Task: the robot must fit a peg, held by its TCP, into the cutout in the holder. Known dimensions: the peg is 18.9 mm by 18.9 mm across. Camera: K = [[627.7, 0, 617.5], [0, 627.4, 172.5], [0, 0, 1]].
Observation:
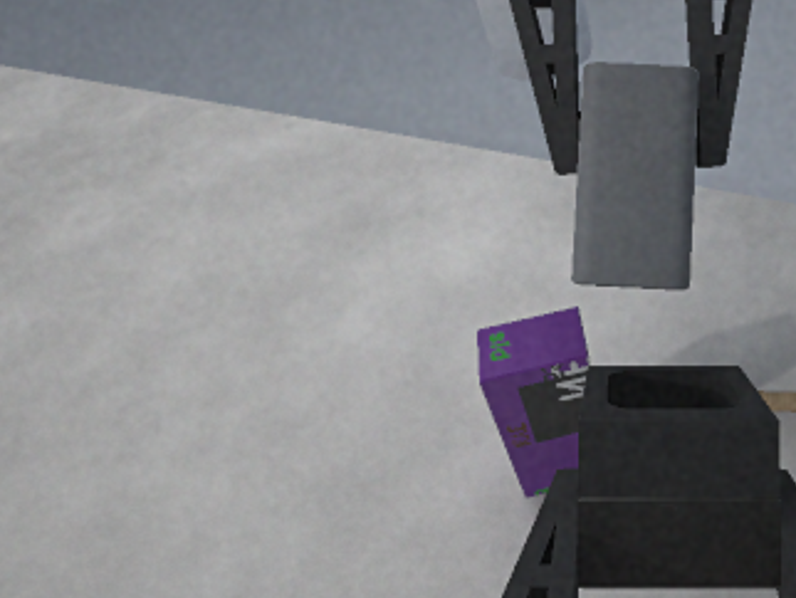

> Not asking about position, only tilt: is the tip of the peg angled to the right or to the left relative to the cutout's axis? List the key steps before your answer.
Tip at (630, 281)
30 mm back along its center line: (639, 106)
If it were straight, that would be at (630, 105)
The difference has a component of 8.7 px to the right
At about 5.83 px/mm, that's 8.7 / 5.83 = 1.5 mm
Its tail end leans asin(1.5 / 30) = 3° that way, so its tip points to the left
So: Left
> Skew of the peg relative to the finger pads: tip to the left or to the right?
Left
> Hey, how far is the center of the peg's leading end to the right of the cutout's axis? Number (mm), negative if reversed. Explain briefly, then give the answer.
Tip at (630, 281), cutout at (670, 387)
Gap along the axis ≈ 17.2 mm
Pushed straight in, it lands at (630, 384)
Its miss has a component of 40.0 px to the left
Scale that way ≈ 6.02 px/mm
Offset = 40.0 / 6.02 = 6.6 mm
So: -6.6
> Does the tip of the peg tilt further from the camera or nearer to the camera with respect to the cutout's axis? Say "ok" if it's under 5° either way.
ok
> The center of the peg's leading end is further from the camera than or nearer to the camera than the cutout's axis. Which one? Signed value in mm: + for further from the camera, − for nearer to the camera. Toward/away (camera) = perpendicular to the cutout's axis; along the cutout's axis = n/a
1.5
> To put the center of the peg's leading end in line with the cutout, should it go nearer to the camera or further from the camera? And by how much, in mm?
Nearer, 1.5 mm
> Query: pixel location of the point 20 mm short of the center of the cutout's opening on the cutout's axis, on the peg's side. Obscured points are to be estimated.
(670, 266)
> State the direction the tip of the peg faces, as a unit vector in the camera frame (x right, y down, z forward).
[-0.05, 1.00, -0.07]
